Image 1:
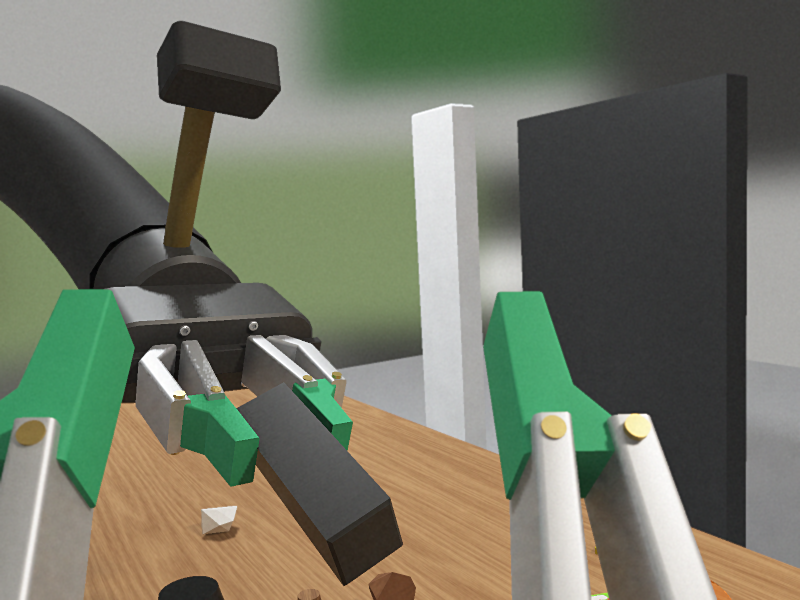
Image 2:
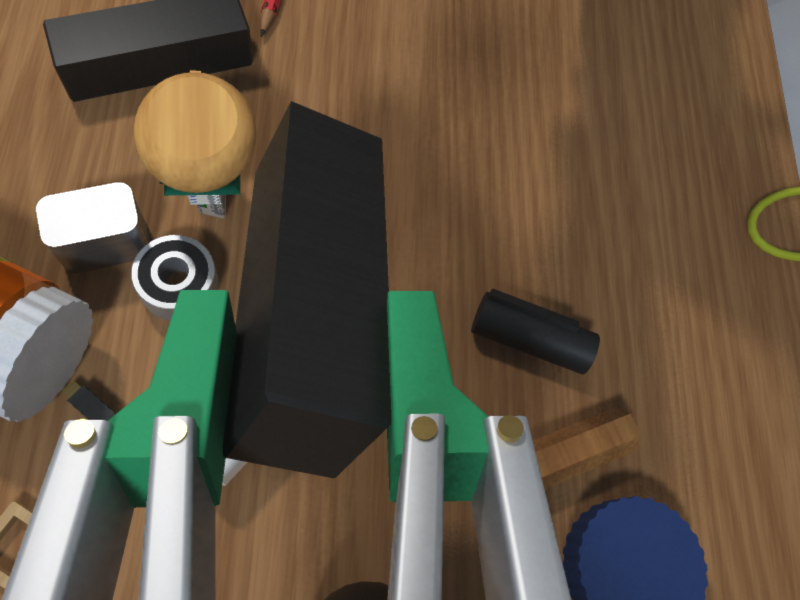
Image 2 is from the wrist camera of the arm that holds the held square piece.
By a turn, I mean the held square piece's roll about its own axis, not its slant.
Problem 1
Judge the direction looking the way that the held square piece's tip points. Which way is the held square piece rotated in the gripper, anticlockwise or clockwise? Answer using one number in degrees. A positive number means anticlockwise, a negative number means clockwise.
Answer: -25
